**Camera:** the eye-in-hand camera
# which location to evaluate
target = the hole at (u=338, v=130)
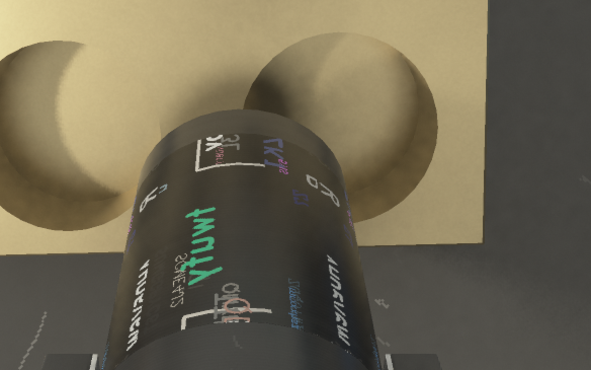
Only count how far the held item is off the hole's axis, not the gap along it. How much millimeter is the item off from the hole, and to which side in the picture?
24.4 mm to the left
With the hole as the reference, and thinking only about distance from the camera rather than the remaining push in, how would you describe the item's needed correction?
Closer to the camera
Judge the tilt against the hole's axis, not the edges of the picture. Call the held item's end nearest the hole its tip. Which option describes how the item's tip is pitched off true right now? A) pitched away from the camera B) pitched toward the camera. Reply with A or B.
B
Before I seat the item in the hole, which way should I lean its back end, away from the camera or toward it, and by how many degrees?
Toward the camera, by 18 degrees.
